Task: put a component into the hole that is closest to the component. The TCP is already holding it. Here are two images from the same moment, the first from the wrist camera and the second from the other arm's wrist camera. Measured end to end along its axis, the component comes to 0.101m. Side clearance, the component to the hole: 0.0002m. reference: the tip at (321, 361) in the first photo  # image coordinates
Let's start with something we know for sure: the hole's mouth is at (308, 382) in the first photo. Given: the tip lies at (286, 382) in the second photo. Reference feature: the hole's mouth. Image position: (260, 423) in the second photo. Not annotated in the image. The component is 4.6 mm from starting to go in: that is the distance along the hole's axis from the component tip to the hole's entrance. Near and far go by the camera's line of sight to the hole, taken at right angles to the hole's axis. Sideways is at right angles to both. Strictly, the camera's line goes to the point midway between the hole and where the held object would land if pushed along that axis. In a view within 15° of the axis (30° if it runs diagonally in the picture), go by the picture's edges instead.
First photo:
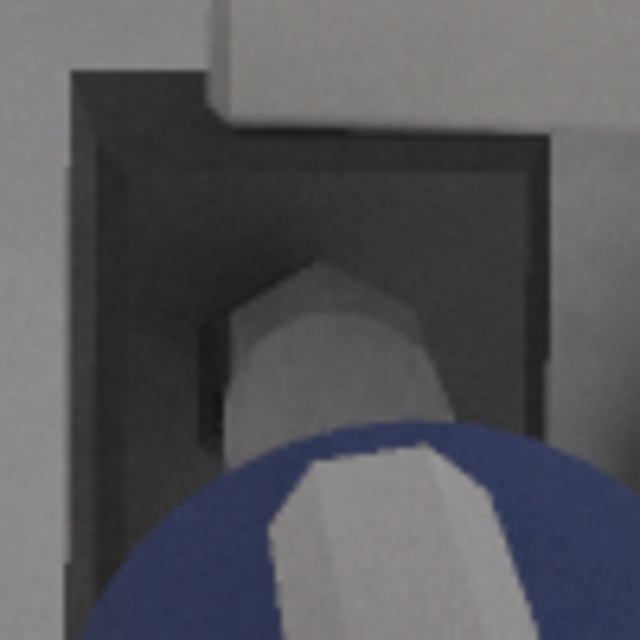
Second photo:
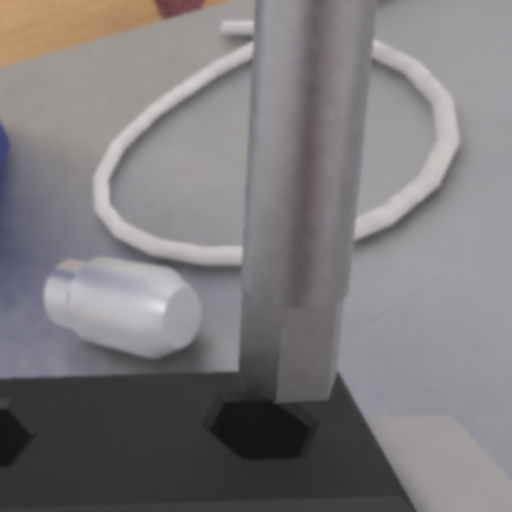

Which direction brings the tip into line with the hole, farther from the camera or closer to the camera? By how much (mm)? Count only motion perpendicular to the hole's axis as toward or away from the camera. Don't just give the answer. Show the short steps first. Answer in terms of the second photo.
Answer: The second photo: tip at (286, 382), hole at (260, 423)
The first photo: tip at (321, 361), hole at (308, 382)
Let g be the gap along the axis, d the offset away from the second photo's camera, and s the offset to the right in the second photo
s ≈ 1.9 mm
In the second photo it looks 4.0 mm out along the axis: 0.78 g + 0.62 d - 0.01 s = 4.0
In the first photo it looks -0.5 mm out along the axis: 0.28 g - 0.7 d - 0.66 s = -0.5
Solving: g = 4.6 mm, d = 0.7 mm
=> 0.7 mm closer
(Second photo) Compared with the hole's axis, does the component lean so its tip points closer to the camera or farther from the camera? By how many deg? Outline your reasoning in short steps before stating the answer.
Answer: If it were straight, the component would be seen about 54° from end-on
It's seen about 58° from end-on
Its back end leans 58 - 54 = 4° farther from the camera, so its tip points closer to the camera
=> 4° closer
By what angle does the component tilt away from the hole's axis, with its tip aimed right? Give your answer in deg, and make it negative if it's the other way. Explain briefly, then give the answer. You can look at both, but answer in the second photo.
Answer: Tip at (286, 382)
30 mm back along its center line: (310, 57)
If it were straight, that would be at (323, 64)
The difference has a component of 13.5 px left
At about 13.34 px/mm, that's 13.5 / 13.34 = 1.0 mm
Its back end leans asin(1.0 / 30) = 2° that way, so its tip points right
=> 2
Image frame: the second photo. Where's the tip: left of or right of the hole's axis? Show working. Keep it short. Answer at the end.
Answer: Tip at (286, 382), hole at (260, 423)
Gap along the axis ≈ 4.6 mm
Pushed straight in, it lands at (282, 422)
Its miss has a component of 21.8 px right
Scale that way ≈ 11.2 px/mm
Offset = 21.8 / 11.2 = 1.9 mm
=> Right
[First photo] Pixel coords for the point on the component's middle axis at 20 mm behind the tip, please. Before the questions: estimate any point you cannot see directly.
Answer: (351, 496)
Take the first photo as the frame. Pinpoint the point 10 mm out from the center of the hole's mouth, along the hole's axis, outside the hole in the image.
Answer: (339, 442)
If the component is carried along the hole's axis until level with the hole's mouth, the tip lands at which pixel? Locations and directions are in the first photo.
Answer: (308, 335)
